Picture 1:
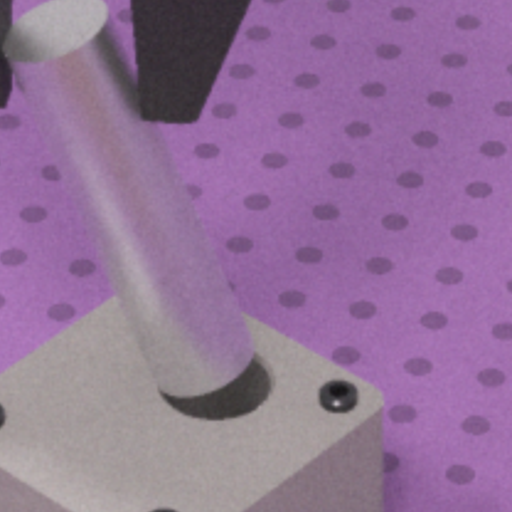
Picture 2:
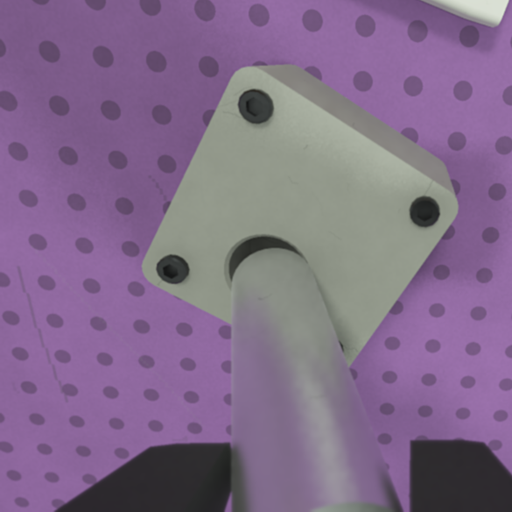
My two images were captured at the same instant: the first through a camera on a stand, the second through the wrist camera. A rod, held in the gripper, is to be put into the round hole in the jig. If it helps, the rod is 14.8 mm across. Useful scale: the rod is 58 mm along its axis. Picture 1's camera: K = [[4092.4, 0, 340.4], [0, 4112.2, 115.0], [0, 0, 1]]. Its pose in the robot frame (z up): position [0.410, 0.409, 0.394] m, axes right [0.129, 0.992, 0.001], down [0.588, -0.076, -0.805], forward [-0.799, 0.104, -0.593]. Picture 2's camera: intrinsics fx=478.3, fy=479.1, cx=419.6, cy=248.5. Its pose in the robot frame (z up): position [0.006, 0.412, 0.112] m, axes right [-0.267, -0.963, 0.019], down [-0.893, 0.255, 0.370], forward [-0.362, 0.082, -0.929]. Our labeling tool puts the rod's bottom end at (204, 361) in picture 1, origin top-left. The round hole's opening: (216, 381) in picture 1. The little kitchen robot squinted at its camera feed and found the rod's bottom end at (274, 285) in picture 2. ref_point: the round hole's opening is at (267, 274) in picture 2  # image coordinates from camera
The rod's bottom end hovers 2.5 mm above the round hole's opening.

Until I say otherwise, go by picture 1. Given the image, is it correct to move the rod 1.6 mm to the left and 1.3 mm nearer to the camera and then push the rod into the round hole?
Not yet. That move goes the wrong way. Swing the rod's tail end 19° to the right and 3° nearer to the camera, pivoting on its tip. Shift the rod 1.6 mm to the right and 1.3 mm nearer to the camera. Then slide it straight in.
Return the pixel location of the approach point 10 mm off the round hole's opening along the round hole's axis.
(215, 325)
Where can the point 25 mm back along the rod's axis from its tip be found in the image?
(141, 221)
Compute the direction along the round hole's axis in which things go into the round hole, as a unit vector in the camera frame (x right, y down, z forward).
[0.00, 0.81, 0.59]
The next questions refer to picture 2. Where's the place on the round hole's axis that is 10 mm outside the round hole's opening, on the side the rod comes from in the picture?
(251, 299)
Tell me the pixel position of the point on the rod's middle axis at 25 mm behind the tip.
(287, 357)
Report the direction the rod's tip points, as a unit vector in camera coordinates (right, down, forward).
[-0.34, -0.34, 0.87]
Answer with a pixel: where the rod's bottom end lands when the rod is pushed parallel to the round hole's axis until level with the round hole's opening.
(277, 279)
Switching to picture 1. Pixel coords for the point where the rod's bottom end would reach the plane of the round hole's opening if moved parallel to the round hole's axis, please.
(204, 375)
